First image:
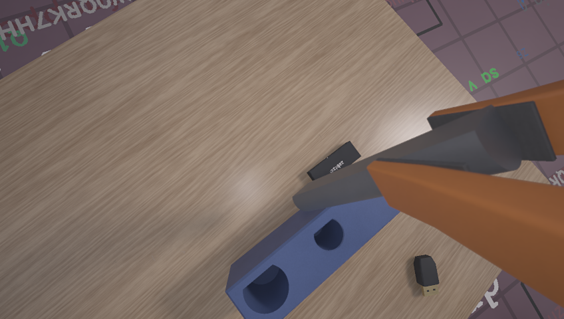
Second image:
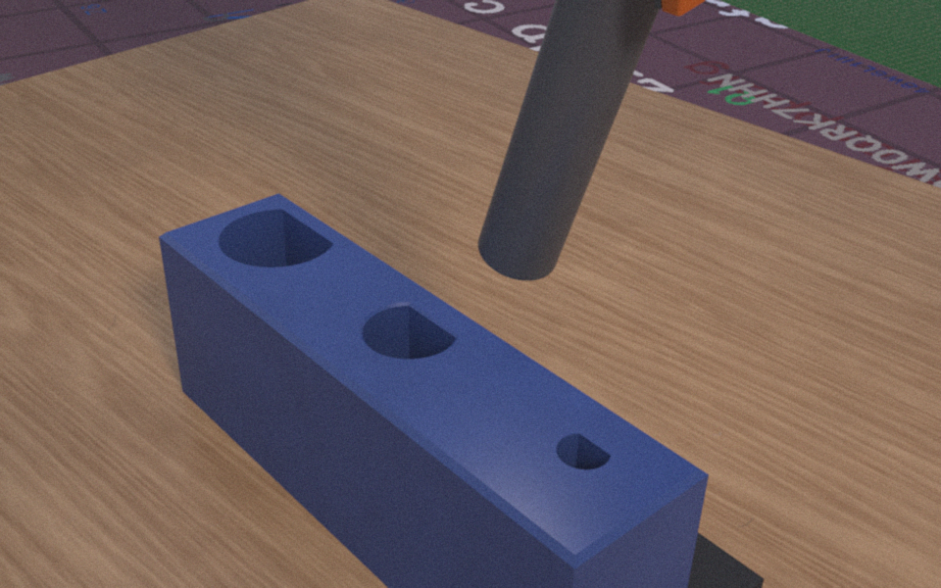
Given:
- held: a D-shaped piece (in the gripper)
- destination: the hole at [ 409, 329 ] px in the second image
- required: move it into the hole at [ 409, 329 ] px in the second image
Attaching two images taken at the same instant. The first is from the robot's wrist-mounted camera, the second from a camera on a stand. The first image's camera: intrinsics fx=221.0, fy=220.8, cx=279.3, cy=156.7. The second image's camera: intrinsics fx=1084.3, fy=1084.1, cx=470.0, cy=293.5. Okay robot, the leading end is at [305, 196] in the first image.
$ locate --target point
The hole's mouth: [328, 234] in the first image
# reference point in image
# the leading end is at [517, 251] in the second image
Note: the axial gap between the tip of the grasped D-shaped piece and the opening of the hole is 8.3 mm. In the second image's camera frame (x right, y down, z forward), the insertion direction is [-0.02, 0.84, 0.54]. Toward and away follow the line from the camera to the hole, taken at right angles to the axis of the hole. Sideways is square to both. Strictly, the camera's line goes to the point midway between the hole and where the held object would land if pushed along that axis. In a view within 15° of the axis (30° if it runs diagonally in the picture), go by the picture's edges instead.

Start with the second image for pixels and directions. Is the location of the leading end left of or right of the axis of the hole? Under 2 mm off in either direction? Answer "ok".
Right
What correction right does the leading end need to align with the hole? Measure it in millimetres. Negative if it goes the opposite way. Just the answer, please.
-23.1
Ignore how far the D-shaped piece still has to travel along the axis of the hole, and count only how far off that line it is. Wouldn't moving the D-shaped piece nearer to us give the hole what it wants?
Yes
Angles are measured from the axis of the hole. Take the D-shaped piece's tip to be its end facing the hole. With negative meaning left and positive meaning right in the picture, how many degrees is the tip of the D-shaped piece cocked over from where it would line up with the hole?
-12°
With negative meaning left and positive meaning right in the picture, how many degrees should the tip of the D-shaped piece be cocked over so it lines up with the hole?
12°
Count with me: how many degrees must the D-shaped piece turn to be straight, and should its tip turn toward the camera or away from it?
13 degrees, toward the camera.
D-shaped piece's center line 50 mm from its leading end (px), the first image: [361, 177]
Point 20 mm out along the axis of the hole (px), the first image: [341, 241]
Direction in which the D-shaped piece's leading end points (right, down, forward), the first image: [-0.38, 0.31, 0.87]
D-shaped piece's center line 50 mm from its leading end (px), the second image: [583, 68]
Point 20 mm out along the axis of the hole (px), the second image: [408, 248]
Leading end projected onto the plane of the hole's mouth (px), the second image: [515, 282]
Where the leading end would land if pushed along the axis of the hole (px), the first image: [302, 195]
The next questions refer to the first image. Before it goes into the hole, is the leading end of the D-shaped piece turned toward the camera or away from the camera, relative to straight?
toward
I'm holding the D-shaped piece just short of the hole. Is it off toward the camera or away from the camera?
It's off toward the camera.
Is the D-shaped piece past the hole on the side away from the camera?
No
